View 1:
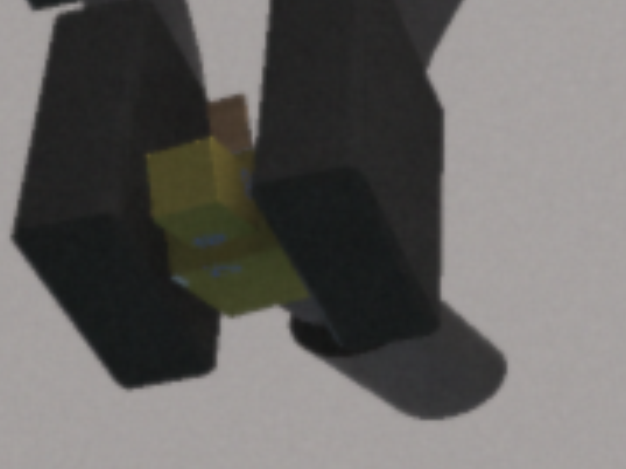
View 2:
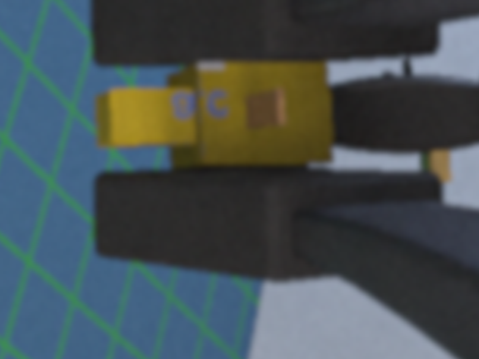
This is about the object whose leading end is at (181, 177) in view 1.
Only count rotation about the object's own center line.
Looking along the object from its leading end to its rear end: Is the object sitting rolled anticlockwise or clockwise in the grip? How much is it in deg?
anticlockwise, 5°
